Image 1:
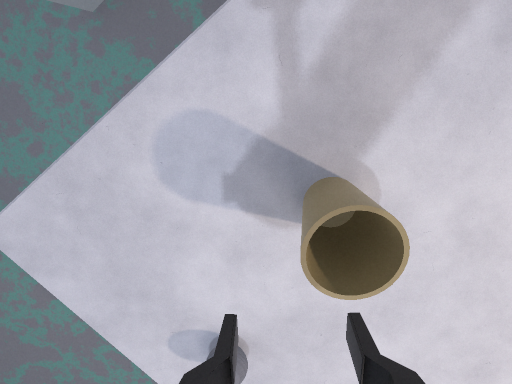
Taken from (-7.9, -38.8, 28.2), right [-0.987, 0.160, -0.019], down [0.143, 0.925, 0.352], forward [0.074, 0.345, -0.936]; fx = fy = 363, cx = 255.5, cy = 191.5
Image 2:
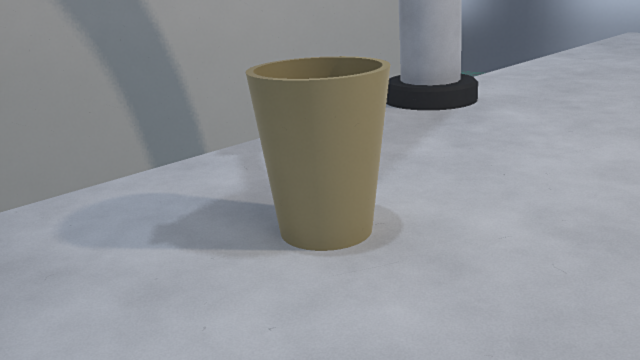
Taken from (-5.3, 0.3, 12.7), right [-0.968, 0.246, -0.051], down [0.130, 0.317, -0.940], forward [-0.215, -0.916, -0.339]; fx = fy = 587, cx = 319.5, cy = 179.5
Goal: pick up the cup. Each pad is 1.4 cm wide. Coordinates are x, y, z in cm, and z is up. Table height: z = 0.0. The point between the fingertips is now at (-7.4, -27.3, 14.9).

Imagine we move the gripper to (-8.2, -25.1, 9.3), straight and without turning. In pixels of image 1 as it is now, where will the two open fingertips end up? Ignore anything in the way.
(261, 290) and (341, 288)

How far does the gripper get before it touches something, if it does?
All the way
